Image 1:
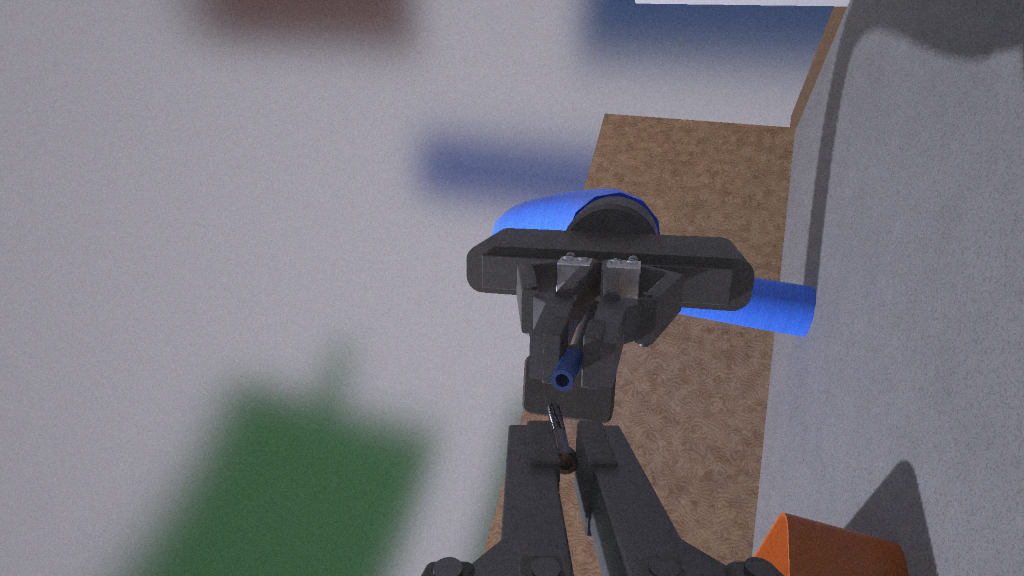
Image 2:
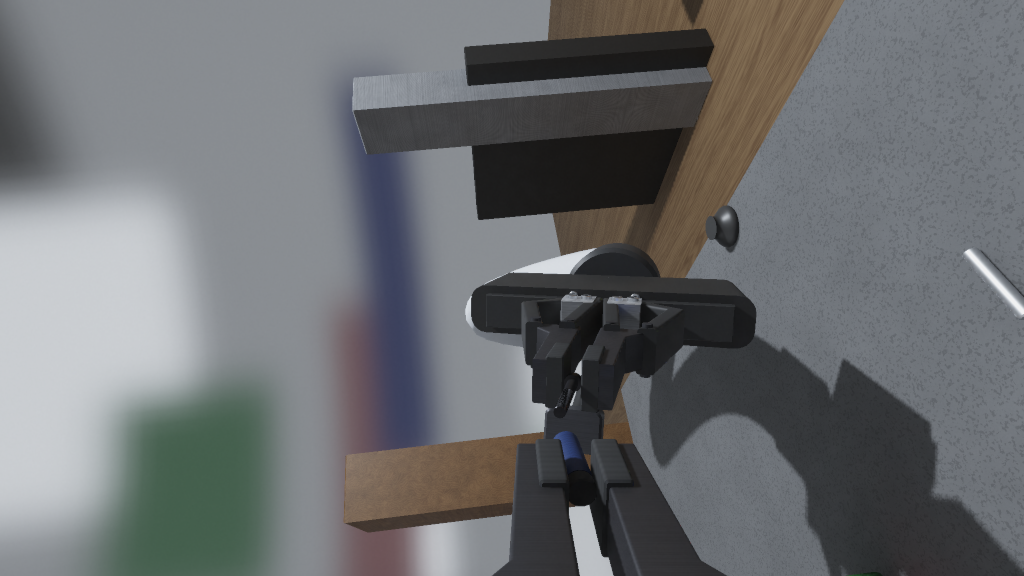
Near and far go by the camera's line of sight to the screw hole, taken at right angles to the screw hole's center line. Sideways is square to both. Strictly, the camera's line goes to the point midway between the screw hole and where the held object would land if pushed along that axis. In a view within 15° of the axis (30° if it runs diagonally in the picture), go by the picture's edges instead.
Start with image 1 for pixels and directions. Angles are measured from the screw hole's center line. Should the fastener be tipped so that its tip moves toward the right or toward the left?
Its tip should move toward the right.
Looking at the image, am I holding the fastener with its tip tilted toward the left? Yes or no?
Yes
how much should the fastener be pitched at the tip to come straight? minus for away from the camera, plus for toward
+9.3°
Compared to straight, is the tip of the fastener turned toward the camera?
No
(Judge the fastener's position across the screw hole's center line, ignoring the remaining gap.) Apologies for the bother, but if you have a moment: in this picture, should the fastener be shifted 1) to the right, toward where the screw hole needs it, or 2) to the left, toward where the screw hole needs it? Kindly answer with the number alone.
2
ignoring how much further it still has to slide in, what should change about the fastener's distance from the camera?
make it closer
